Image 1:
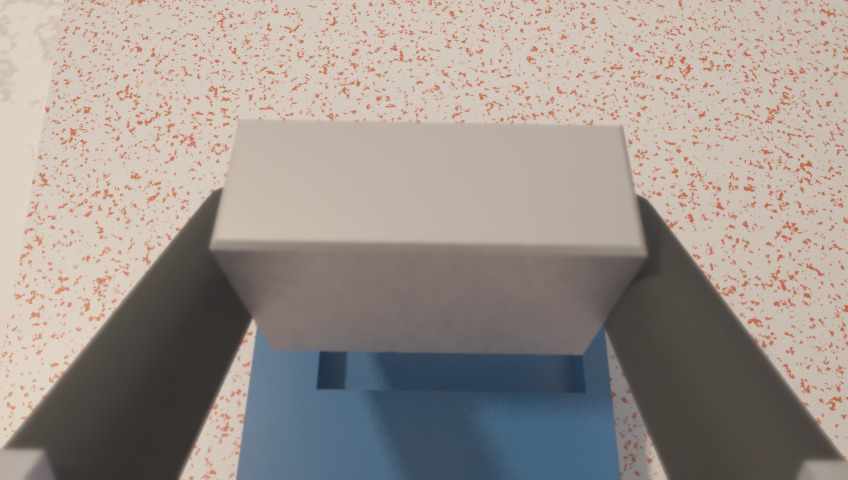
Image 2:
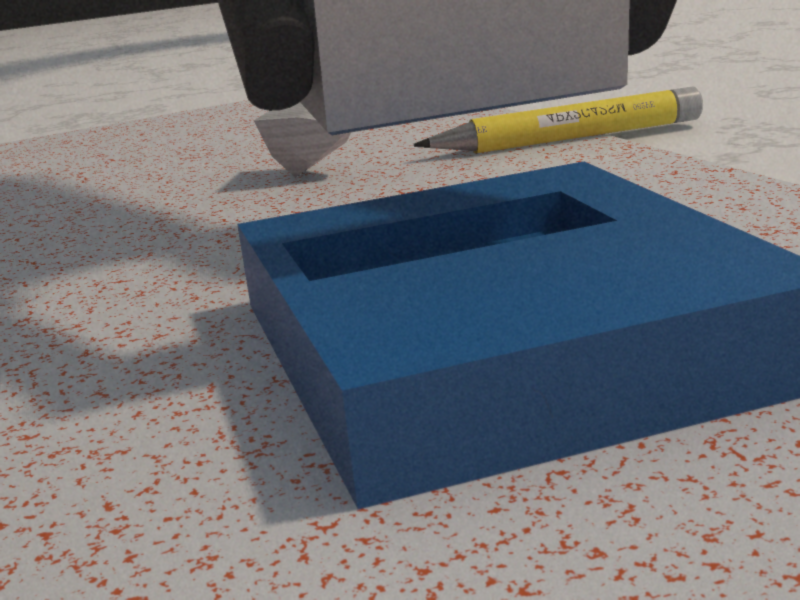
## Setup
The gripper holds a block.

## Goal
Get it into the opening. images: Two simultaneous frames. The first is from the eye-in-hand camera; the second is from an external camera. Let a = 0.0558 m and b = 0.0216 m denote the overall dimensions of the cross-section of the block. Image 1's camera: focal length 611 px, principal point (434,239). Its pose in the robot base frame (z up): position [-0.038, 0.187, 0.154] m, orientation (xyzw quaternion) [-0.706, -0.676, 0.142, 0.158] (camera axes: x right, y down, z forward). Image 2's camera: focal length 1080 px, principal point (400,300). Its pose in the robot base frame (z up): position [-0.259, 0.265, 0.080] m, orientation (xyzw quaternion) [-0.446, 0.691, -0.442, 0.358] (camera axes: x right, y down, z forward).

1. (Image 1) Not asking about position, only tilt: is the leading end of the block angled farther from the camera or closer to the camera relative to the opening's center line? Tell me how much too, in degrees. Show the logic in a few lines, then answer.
Leading end at (429,299)
30 mm back along its center line: (429,215)
If it were straight, that would be at (430,233)
The difference has a component of 17.9 px farther from the camera
At about 6.13 px/mm, that's 17.9 / 6.13 = 2.9 mm
Its upper end leans asin(2.9 / 30) = 6° that way, so its leading end points closer to the camera
Final answer: 6° closer
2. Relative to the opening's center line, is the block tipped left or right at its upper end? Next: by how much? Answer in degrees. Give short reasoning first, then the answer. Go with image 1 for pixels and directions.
Leading end at (429,299)
30 mm back along its center line: (429,215)
If it were straight, that would be at (430,233)
The difference has a component of 2.1 px left
At about 6.81 px/mm, that's 2.1 / 6.81 = 0.3 mm
Its upper end leans asin(0.3 / 30) = 1° that way, so its leading end points right
Final answer: 1° left
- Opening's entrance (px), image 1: (451,335)
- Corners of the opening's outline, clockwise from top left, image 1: (325,282), (576,286), (585,393), (316,389)
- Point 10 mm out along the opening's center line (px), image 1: (453,323)
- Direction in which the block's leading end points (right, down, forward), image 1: [-0.01, 0.50, 0.86]
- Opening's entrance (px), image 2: (446,232)
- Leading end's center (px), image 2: (461,98)
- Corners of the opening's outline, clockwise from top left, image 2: (281,243), (560,191), (617,220), (309,281)
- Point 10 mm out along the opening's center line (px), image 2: (441,181)
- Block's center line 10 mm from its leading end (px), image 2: (458,43)
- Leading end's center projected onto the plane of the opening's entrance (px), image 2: (471,227)
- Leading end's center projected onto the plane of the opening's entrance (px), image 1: (428,335)
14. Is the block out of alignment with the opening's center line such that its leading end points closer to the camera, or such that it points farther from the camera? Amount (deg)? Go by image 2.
5° farther
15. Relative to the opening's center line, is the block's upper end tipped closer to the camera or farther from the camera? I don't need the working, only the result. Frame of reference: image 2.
Closer
